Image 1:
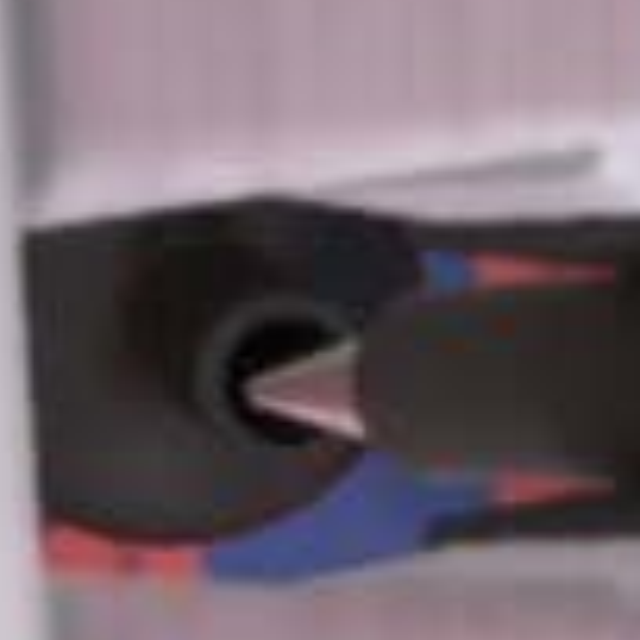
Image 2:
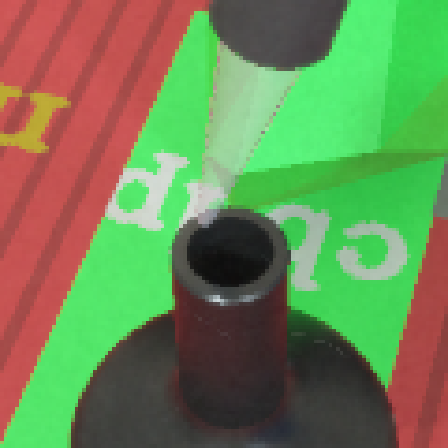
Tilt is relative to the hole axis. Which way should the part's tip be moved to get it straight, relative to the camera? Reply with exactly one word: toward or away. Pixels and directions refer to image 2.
away
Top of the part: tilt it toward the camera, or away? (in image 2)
Toward
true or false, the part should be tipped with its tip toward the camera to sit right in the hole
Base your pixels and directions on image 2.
false
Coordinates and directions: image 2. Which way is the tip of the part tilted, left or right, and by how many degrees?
Left, 14.9 degrees
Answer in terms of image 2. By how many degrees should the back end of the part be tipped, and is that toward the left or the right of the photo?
14.9°, toward the left.
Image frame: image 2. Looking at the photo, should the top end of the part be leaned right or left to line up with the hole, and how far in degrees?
Left, 14.9°
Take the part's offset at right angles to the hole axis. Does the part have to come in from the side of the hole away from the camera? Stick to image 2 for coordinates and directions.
Yes
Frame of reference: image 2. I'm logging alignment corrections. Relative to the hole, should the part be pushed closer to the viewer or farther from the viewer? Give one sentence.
It should be pushed closer to the viewer.
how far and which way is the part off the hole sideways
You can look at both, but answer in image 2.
2.6 mm left
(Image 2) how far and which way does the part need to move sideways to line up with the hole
2.6 mm right
